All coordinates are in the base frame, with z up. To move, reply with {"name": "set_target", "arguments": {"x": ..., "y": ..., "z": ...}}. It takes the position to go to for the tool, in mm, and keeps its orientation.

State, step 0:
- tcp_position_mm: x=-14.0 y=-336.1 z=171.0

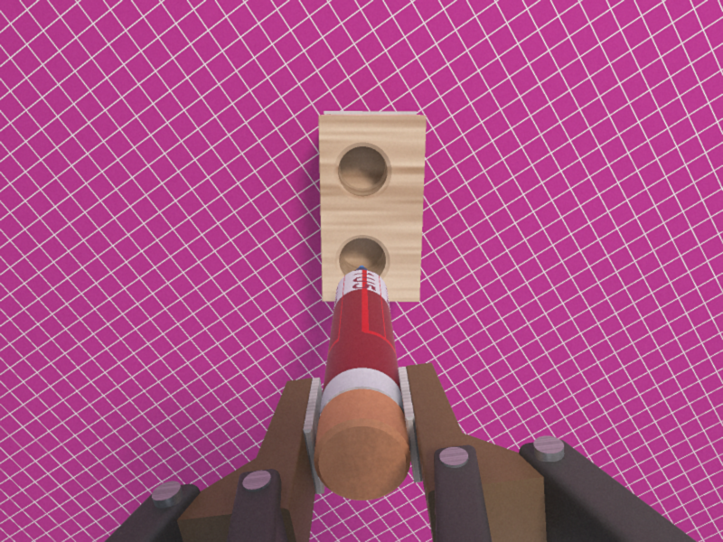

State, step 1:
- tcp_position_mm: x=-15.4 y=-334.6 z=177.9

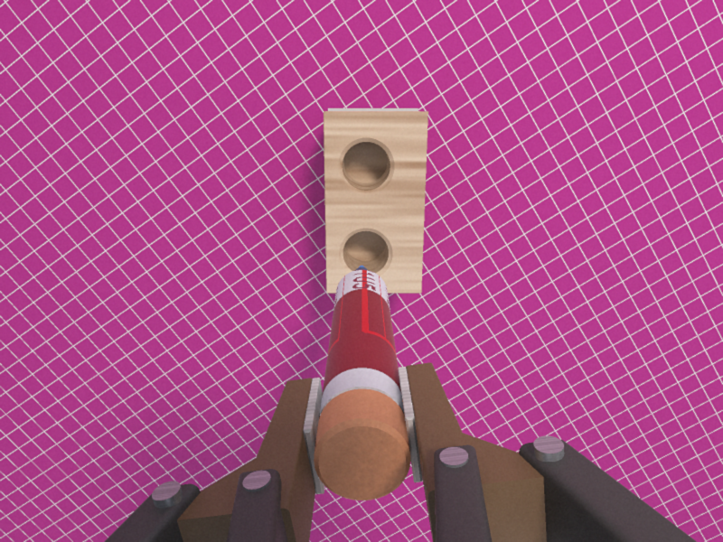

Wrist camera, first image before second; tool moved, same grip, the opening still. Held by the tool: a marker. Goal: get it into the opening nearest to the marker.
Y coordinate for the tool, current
-334.6
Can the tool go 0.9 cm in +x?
{"name": "set_target", "arguments": {"x": -6.4, "y": -334.6, "z": 177.9}}
